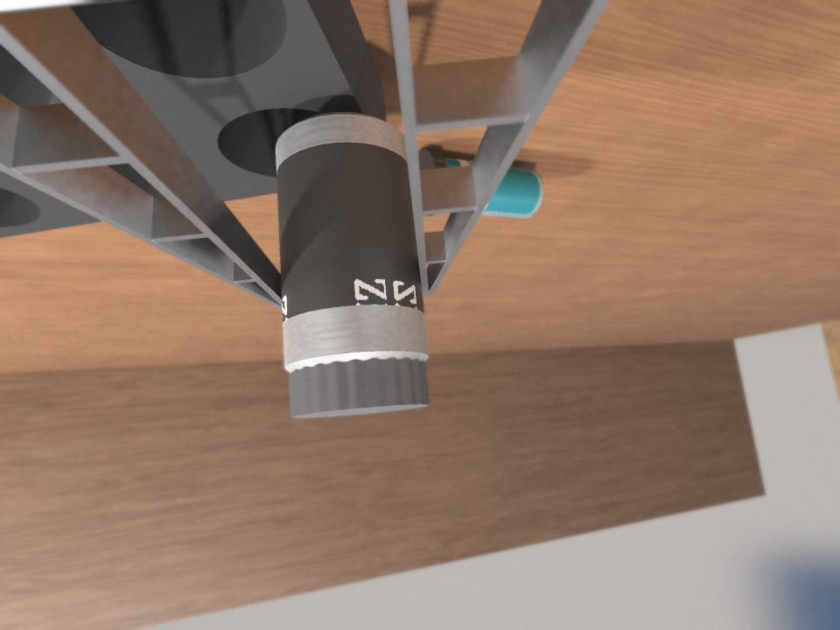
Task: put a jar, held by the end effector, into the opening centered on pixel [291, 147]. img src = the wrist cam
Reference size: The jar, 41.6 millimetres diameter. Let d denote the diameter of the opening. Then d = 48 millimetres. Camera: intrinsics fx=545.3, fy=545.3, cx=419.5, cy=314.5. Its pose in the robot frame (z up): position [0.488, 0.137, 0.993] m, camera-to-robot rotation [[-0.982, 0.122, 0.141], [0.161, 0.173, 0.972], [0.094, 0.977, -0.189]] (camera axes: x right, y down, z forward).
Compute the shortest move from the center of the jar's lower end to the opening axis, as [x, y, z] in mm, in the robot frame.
[21.0, 10.1, 0.0]
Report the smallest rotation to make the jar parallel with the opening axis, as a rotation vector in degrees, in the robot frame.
[-1, 0, 0]
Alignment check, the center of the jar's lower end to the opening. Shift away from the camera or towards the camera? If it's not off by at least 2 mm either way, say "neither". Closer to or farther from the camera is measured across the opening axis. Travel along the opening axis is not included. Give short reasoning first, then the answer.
Leading end at [342, 145], opening at [291, 147]
Gap along the axis ≈ 8.4 mm
Pushed straight in, it lands at [340, 121]
Its miss has a component of 25.2 px towards the camera
Scale that way ≈ 1.56 px/mm
Offset = 25.2 / 1.56 = 16.2 mm
So: away
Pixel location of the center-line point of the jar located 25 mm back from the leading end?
[347, 219]
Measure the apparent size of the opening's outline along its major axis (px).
143
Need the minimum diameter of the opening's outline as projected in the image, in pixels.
70
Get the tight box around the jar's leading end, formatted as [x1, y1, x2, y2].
[282, 112, 401, 173]
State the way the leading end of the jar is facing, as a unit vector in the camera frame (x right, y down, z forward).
[-0.09, -0.97, 0.21]
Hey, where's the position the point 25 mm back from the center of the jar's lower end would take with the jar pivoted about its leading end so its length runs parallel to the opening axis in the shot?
[348, 219]
